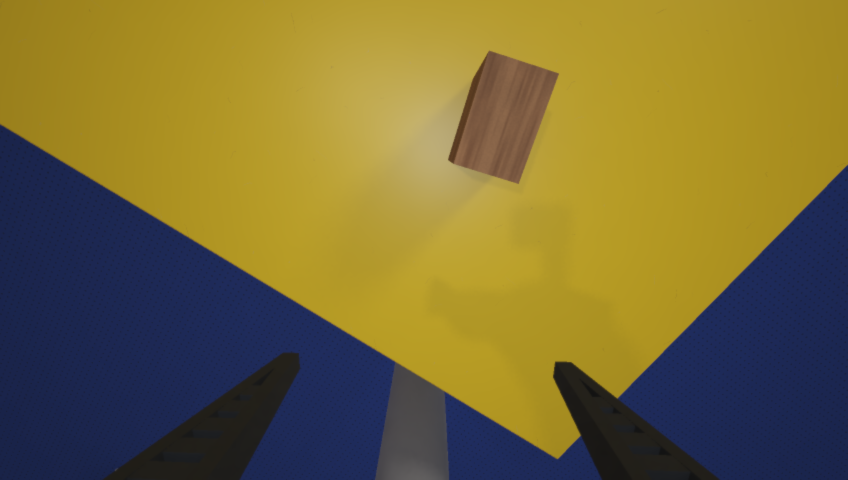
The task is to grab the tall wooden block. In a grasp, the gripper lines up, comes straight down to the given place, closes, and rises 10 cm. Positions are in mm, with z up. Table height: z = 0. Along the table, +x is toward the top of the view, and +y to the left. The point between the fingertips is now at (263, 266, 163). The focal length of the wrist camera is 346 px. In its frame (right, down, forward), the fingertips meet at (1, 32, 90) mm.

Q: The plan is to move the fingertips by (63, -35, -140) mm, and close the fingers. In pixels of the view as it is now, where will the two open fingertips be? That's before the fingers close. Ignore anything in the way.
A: (434, 132) and (543, 135)

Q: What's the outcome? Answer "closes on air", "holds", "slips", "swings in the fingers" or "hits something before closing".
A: holds
